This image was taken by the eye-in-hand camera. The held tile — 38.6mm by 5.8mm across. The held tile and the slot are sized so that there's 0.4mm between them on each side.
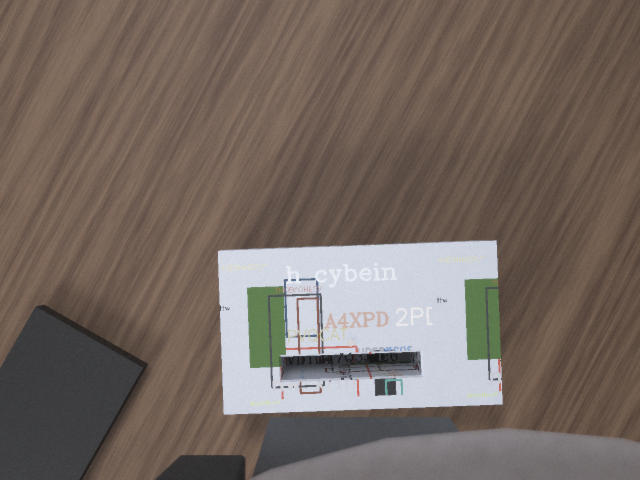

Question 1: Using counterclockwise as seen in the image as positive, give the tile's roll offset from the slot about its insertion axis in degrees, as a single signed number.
-2
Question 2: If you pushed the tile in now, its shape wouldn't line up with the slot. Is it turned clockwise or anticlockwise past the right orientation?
It's turned clockwise past it.
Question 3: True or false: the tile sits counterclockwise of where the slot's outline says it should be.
False.
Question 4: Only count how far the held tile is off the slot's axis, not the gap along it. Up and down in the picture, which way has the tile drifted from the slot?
Down
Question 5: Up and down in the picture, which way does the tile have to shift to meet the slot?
Up
